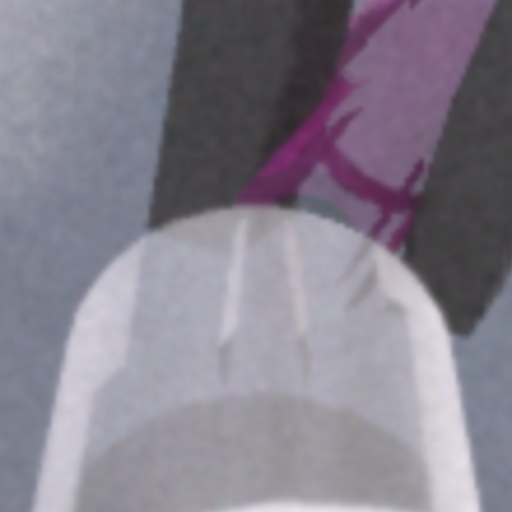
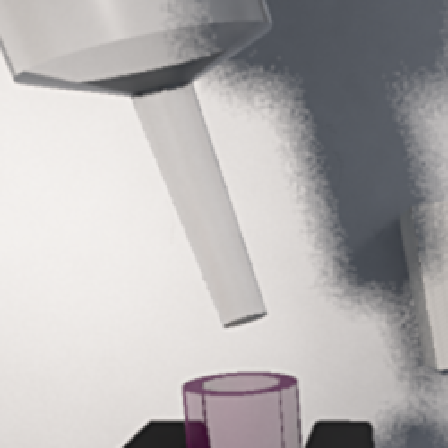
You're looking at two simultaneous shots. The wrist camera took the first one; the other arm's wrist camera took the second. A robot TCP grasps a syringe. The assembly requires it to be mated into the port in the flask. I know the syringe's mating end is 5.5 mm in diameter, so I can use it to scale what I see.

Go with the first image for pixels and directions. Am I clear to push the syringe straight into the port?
No. Tilt the syringe's tail end 15 degrees left, pivoting on its leading end. Move the syringe 3 mm down in the image. Then guide it straight in.
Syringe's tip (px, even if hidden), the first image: (266, 243)
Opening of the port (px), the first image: (306, 243)
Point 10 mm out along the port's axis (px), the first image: (268, 293)
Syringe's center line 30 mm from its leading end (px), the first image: (264, 416)
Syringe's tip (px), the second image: (245, 320)
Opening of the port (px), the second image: (241, 383)
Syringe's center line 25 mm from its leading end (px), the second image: (147, 52)
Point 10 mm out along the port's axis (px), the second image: (233, 285)
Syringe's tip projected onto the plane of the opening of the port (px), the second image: (250, 387)
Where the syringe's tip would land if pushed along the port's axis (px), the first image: (292, 211)

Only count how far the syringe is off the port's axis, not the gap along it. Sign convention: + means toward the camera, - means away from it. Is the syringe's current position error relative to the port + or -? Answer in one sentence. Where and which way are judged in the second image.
The error is +.

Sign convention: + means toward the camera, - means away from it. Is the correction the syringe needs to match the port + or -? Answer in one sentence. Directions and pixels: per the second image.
The correction is -.

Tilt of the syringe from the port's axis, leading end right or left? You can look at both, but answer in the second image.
Right

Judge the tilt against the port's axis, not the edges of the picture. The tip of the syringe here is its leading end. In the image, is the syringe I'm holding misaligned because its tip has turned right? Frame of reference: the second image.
Yes
